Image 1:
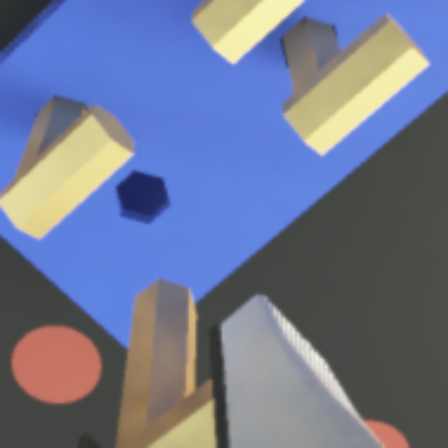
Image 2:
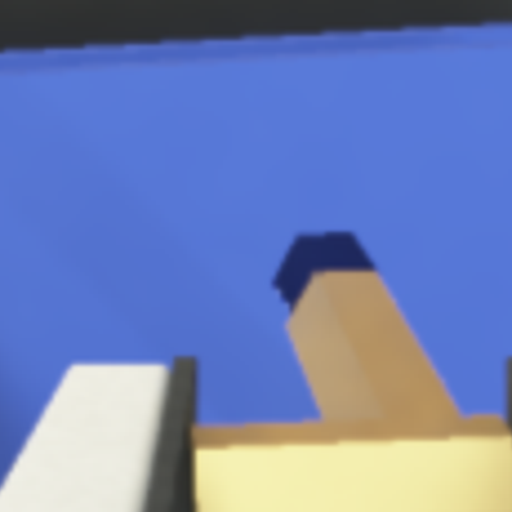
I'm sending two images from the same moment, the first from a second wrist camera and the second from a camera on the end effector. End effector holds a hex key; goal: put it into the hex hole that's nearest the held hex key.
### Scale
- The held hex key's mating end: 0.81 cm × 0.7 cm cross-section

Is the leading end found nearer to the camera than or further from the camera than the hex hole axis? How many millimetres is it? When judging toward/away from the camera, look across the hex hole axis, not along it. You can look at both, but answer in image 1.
further, 1.6 mm
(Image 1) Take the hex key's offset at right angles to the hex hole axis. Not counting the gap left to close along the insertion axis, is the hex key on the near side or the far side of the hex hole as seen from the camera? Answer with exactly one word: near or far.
far
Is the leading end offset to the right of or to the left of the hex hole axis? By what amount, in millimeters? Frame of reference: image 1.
right, 4.6 mm
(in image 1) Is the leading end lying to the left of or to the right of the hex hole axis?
right
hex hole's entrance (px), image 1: [141, 197]
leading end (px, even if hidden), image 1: [165, 304]
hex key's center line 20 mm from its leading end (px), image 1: [159, 389]
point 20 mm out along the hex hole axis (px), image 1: [134, 256]
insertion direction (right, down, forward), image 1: [0.02, -0.41, 0.91]
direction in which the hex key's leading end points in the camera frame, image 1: [0.03, -0.42, 0.91]
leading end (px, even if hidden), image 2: [345, 321]
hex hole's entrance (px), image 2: [326, 279]
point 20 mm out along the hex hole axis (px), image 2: [356, 345]
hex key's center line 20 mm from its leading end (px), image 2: [387, 407]
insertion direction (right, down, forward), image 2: [-0.12, -0.16, 0.98]
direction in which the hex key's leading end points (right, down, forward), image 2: [-0.13, -0.16, 0.98]
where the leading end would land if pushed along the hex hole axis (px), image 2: [302, 226]
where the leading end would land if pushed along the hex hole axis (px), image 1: [171, 210]
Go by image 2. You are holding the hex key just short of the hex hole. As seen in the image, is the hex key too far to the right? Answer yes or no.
No
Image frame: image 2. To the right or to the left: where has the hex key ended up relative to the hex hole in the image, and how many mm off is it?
To the left, 1.9 mm
